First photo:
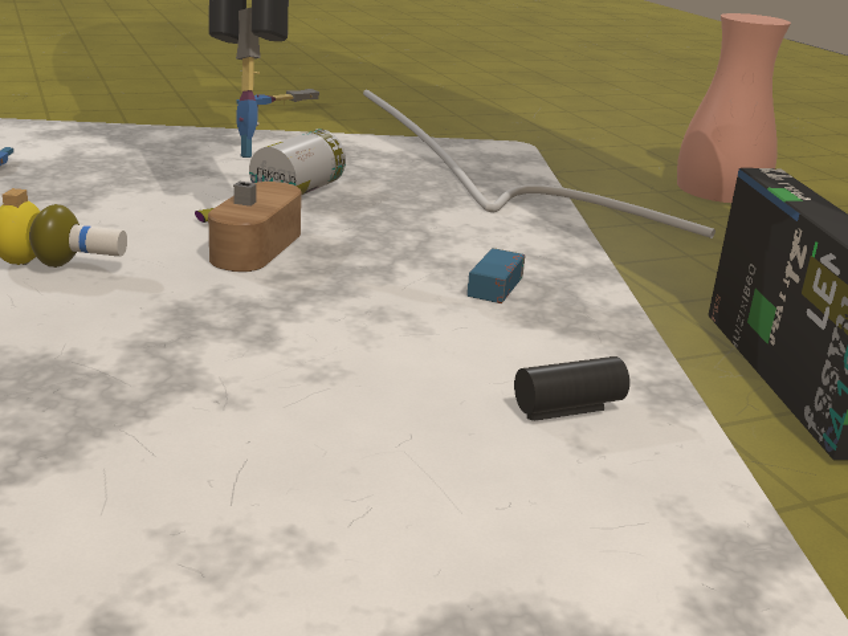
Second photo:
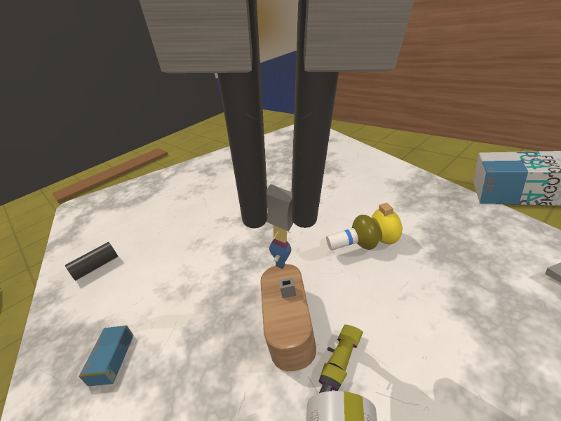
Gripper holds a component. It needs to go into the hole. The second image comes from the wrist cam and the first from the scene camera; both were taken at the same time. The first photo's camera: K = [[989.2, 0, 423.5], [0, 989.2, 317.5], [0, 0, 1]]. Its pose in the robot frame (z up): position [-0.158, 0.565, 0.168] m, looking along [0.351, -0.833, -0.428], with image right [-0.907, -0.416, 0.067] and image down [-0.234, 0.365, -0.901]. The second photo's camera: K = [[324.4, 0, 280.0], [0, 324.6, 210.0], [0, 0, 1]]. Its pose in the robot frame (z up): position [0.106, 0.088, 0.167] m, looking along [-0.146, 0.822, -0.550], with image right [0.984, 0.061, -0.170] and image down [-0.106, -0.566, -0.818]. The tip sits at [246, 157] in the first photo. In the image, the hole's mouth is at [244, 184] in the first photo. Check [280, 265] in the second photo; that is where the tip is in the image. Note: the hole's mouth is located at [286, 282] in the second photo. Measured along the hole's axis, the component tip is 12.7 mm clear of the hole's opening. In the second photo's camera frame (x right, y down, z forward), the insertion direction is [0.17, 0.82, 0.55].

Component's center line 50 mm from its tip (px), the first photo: [248, 39]
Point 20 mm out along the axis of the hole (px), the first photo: [244, 139]
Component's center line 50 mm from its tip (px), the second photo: [279, 211]
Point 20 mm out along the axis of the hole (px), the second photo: [280, 256]
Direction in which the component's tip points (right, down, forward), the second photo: [0.00, 0.60, 0.80]
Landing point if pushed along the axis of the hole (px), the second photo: [284, 281]
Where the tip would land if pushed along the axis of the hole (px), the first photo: [246, 185]
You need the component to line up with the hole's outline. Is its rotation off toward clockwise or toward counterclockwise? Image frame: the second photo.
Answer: It's off toward clockwise.
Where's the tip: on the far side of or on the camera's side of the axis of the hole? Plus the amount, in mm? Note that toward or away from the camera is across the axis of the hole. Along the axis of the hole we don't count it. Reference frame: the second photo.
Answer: Far side, 1 mm
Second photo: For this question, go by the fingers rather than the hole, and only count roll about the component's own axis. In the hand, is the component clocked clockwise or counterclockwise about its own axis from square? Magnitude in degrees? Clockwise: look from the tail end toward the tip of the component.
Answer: Unclear from this view: probably between 48° clockwise and 6° clockwise. I'd look again from closer, or from another side.
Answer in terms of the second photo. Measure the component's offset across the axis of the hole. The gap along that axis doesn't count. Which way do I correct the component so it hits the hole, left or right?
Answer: right
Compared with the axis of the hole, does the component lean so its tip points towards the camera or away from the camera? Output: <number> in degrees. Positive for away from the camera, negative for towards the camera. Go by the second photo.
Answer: 20
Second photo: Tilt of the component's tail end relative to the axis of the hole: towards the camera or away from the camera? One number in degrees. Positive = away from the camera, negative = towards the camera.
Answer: -20
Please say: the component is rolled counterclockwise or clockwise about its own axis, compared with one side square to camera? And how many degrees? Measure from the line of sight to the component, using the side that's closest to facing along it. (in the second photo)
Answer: Hard to tell from this view: probably between 62° clockwise and 20° clockwise. I'd look again from closer, or from another side.
